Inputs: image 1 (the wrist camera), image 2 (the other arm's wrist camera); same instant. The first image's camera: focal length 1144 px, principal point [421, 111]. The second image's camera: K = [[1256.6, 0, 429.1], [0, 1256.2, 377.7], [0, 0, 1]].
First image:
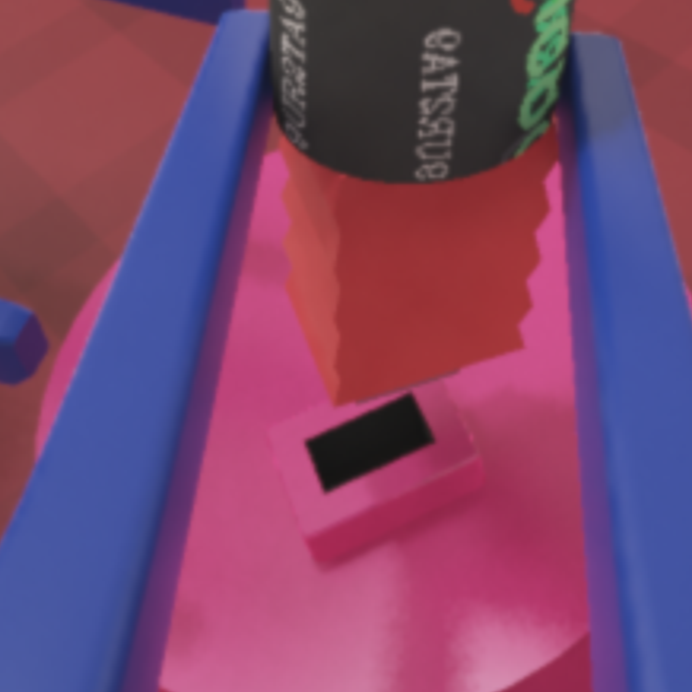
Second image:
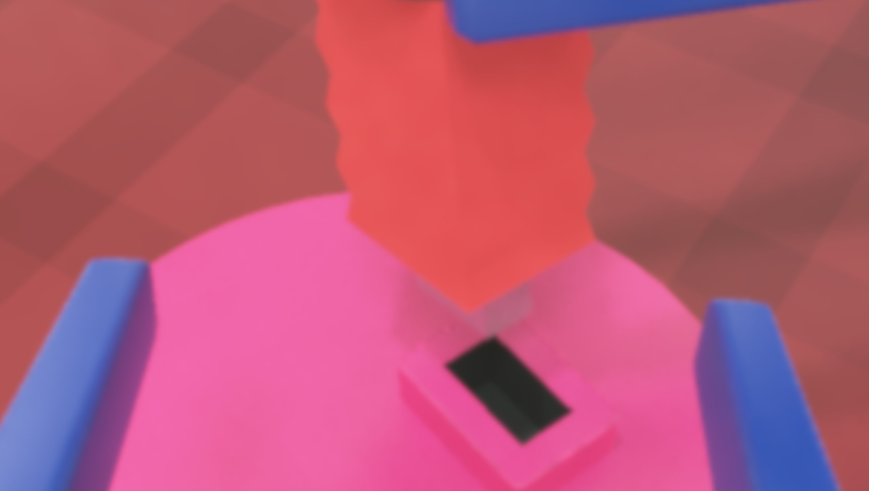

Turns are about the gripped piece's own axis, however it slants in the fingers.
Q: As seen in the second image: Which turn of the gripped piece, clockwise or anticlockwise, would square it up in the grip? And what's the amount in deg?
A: Clockwise, 24.6°

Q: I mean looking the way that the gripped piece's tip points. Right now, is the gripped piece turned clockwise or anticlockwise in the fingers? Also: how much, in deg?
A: Anticlockwise, 24.6°
